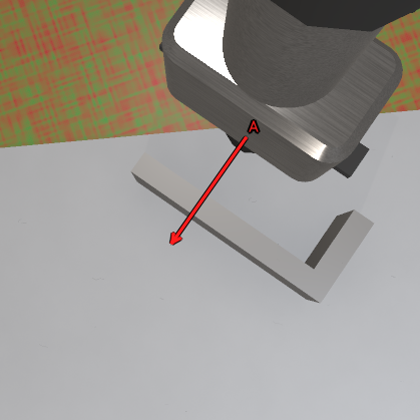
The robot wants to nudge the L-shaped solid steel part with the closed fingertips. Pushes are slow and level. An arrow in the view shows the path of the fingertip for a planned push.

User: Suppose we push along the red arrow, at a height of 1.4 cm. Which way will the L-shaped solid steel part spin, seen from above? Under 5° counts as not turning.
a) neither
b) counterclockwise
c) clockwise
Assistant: b
